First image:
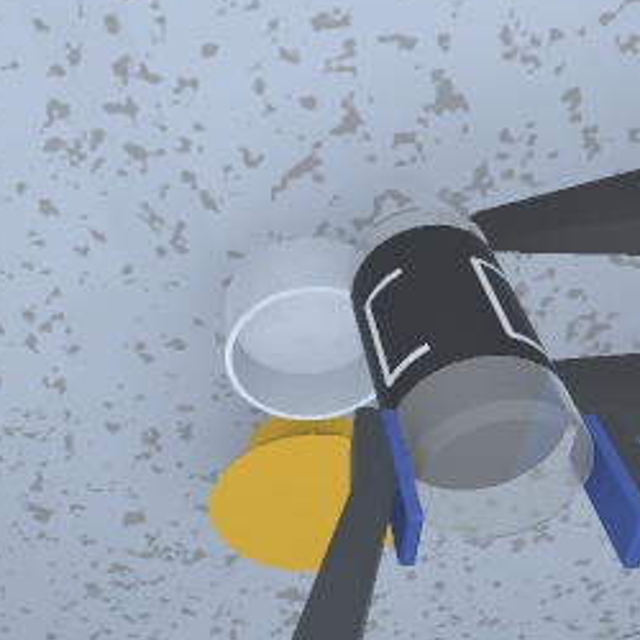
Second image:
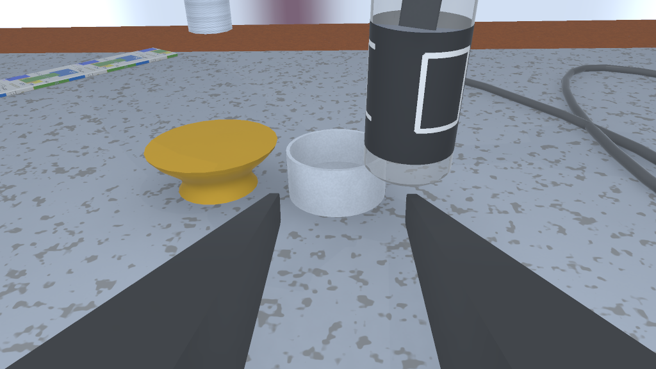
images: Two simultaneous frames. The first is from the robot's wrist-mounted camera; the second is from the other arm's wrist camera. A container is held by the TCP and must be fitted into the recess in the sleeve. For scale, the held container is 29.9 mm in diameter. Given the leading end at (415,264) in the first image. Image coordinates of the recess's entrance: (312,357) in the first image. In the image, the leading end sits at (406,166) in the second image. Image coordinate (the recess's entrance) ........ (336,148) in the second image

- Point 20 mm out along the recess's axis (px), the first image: (319,418)
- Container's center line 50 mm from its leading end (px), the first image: (480,430)
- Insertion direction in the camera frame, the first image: [-0.02, -0.59, 0.81]
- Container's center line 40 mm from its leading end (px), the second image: (418,51)
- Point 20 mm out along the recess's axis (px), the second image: (335,99)
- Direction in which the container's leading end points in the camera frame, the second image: [0.00, 0.85, 0.53]
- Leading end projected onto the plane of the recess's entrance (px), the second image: (405,176)
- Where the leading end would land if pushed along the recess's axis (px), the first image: (412,254)

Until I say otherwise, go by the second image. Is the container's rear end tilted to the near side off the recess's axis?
Yes

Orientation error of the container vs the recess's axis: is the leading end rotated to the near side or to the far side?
Far side

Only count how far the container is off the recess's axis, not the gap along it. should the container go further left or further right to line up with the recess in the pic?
further left

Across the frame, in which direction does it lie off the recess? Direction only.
right

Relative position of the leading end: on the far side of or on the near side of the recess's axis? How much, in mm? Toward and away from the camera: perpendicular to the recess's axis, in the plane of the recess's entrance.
Near side, 23 mm

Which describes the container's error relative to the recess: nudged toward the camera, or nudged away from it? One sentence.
It's nudged toward the camera.

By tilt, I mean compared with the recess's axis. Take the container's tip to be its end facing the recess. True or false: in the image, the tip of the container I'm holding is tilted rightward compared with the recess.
False

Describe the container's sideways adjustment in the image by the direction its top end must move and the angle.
Left, 2°
